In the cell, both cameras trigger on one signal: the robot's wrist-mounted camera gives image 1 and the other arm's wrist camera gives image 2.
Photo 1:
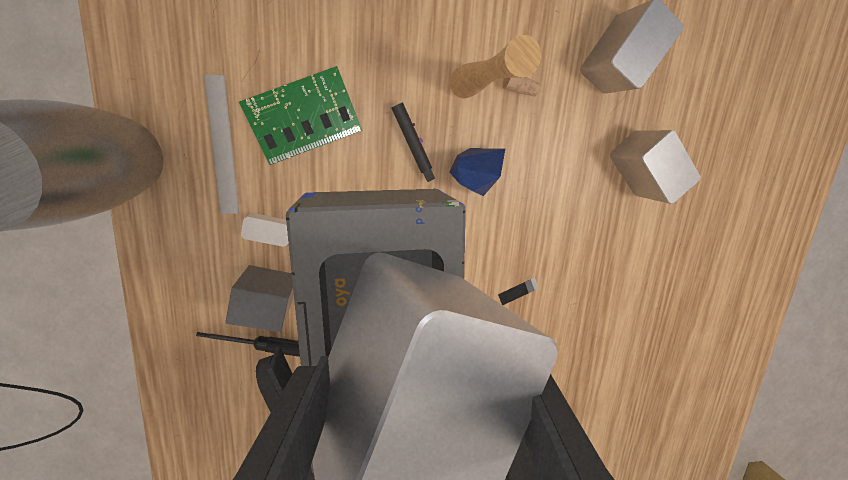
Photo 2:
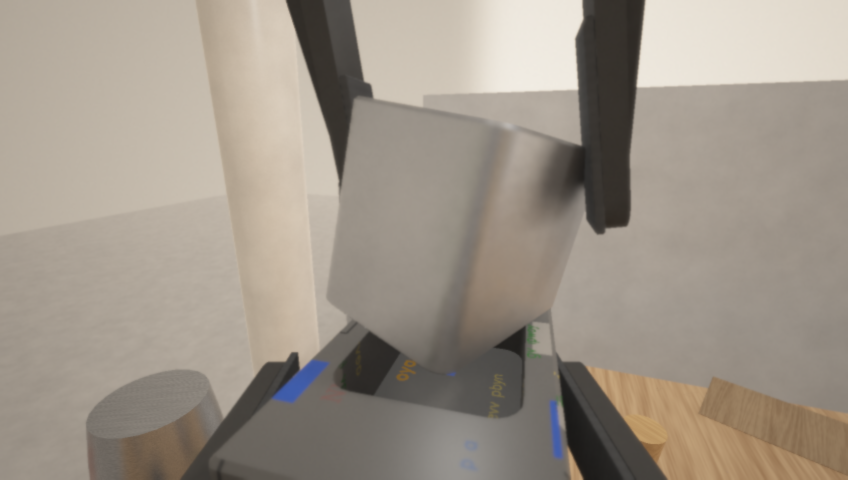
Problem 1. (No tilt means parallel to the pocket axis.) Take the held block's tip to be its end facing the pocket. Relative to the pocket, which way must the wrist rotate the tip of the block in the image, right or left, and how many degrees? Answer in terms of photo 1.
Right, 12 degrees
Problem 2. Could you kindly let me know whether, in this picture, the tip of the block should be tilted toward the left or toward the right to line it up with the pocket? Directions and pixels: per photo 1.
The tip should be tilted toward the right.
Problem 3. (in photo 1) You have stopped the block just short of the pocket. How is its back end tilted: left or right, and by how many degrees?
Right, 12°
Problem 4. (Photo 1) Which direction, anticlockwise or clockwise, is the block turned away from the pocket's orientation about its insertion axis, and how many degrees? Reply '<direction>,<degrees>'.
clockwise,24
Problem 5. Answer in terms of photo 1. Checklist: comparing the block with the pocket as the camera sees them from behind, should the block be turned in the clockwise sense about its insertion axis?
No
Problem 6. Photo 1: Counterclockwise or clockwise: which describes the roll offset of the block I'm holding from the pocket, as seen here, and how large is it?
Clockwise, 24°.
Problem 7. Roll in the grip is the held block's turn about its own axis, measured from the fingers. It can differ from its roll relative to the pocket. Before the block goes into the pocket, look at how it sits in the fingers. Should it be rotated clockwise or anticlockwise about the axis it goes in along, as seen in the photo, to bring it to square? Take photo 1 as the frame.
It should be rotated anticlockwise.
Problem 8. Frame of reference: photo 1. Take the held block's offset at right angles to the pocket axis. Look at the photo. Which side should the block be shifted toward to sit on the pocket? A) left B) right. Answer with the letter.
A
